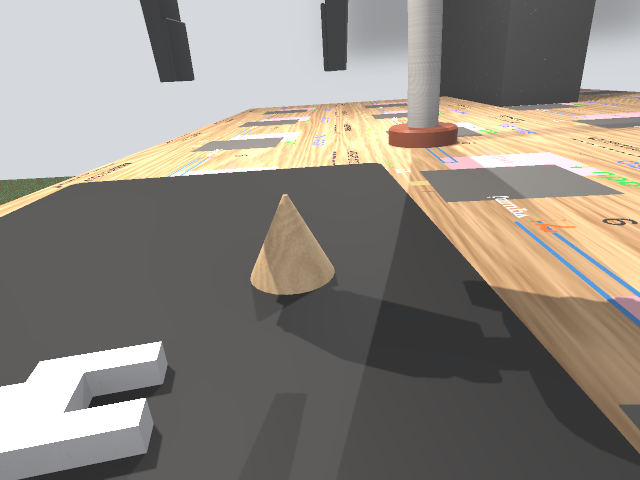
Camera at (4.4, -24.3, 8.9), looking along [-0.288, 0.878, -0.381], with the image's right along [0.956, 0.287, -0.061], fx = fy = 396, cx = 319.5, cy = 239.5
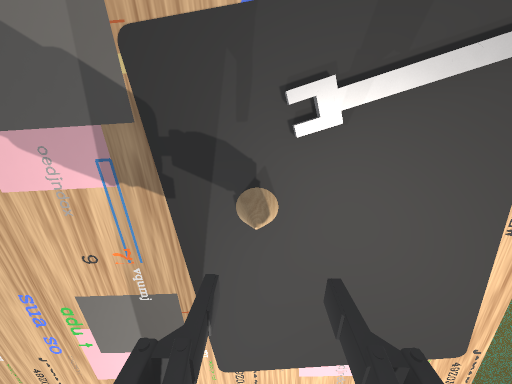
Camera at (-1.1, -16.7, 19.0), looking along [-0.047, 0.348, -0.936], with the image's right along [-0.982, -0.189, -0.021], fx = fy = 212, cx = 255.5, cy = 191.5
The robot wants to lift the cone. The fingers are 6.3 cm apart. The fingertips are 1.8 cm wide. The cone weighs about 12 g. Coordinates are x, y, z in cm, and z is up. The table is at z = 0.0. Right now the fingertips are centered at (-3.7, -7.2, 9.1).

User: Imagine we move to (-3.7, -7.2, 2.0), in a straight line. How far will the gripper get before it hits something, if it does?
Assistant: All the way

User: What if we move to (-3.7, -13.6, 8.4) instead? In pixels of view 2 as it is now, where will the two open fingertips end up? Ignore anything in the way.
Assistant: (237, 183) and (358, 187)

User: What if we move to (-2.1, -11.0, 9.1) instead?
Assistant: (197, 227) and (316, 231)
